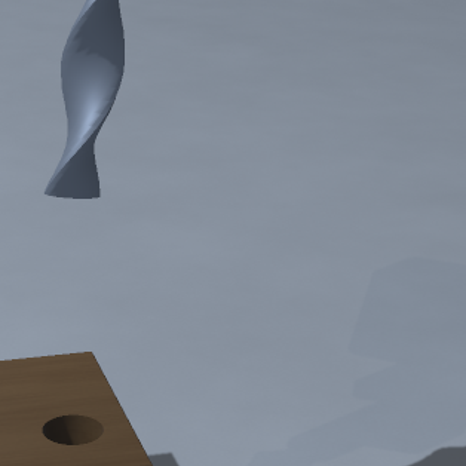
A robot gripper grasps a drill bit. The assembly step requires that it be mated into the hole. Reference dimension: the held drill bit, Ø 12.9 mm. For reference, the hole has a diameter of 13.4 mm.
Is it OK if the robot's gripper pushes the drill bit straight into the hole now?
Not yet. Tilt the drill bit's back end 9 deg left and 6 deg towards the camera, pivoting on its leading end. Shift the drill bit 3.6 mm towards the camera. Then slide it straight in.
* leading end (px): [72, 194]
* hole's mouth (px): [72, 429]
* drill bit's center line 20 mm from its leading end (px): [87, 100]
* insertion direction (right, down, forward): [-0.01, 0.94, 0.34]
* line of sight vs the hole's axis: 61 deg
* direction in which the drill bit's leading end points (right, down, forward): [-0.16, 0.96, 0.24]
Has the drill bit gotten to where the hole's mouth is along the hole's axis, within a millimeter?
no
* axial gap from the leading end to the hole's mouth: 53.0 mm
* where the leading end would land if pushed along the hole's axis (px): [72, 421]
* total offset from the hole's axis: 3.6 mm
